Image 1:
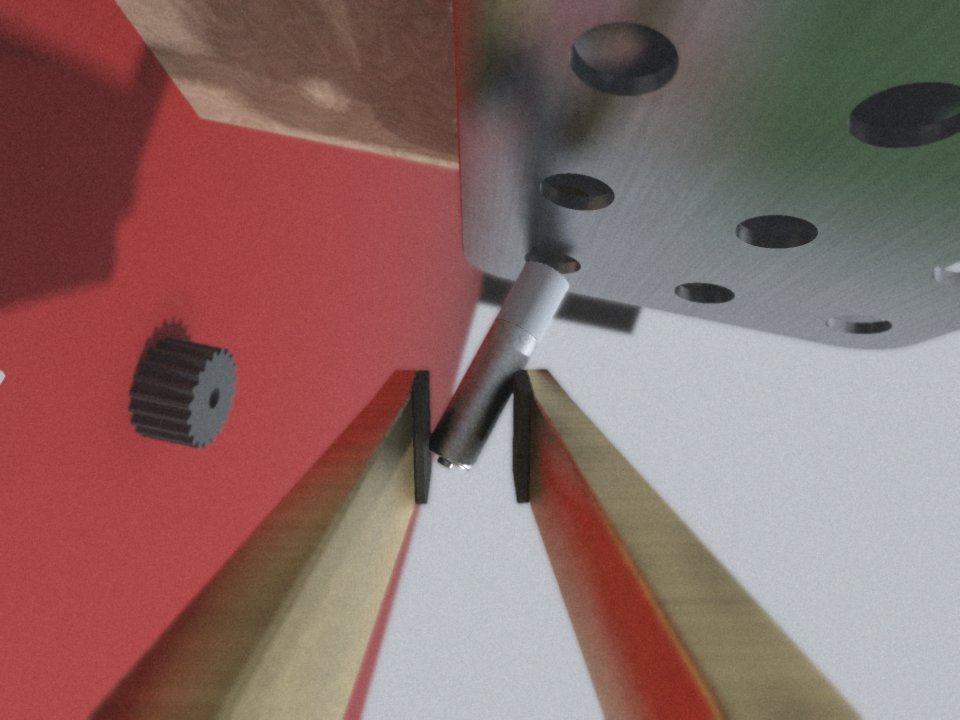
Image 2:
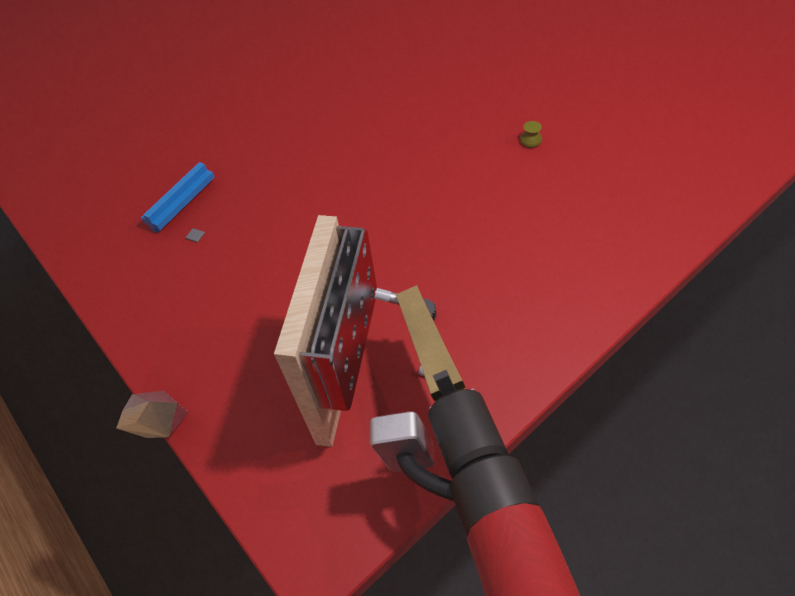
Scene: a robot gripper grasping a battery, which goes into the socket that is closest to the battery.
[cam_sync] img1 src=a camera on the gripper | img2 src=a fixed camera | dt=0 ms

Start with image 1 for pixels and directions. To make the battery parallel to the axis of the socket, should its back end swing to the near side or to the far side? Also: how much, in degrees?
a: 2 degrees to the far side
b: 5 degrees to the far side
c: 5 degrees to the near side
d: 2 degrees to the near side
a

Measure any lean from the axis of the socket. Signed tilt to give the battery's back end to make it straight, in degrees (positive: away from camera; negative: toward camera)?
+2°

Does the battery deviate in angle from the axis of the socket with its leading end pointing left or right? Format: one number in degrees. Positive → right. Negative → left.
16

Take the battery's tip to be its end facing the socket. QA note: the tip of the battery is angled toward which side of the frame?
Right

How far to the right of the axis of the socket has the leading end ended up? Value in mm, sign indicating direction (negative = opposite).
-0.5
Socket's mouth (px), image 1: (552, 262)
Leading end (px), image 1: (547, 274)
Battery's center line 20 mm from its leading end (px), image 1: (503, 356)
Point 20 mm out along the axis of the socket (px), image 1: (534, 353)
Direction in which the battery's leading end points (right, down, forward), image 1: [0.47, -0.86, 0.19]
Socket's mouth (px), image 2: (372, 293)
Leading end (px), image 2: (375, 293)
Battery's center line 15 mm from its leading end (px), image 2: (390, 297)
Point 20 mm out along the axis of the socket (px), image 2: (393, 295)
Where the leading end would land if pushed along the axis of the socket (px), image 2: (372, 292)
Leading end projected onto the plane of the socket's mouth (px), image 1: (549, 263)
